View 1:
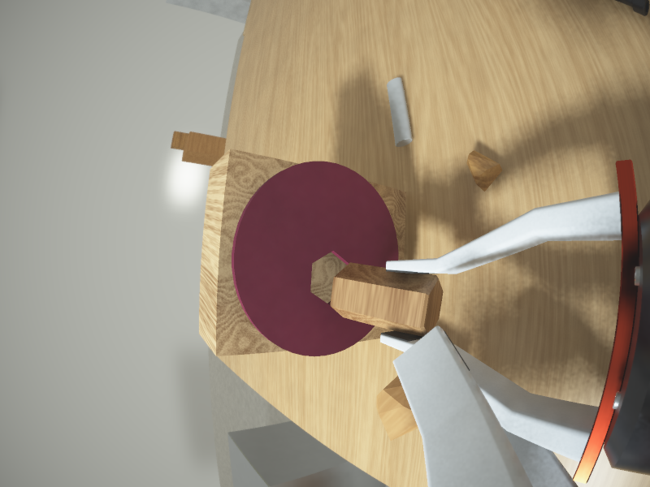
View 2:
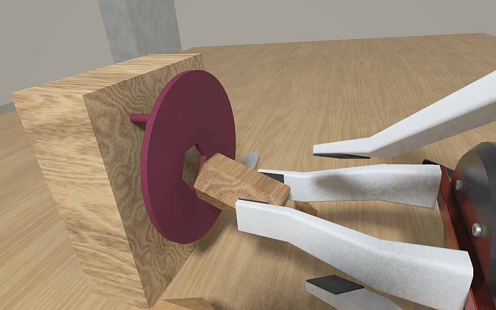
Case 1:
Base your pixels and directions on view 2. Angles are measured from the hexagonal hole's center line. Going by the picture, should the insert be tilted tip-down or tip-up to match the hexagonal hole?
tip-down
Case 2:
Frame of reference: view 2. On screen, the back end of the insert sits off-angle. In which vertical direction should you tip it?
Up
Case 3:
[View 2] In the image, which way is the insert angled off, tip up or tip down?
Tip up
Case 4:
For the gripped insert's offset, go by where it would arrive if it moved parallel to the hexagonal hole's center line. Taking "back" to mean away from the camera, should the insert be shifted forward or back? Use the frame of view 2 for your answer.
back
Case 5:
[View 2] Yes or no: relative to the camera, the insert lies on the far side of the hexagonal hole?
No
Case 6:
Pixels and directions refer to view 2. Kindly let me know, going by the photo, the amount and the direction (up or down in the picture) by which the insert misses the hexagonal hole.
Down, 3.9 mm
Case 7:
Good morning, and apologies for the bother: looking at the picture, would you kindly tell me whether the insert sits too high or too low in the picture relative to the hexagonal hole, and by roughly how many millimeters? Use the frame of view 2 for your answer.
Too low, by 3.9 mm
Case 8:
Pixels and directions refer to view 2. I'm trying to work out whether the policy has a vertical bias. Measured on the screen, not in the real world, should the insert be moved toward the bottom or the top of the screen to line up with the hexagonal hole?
Top
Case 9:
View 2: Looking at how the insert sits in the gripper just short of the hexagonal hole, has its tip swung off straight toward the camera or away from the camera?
Its tip has swung 6° toward the camera.
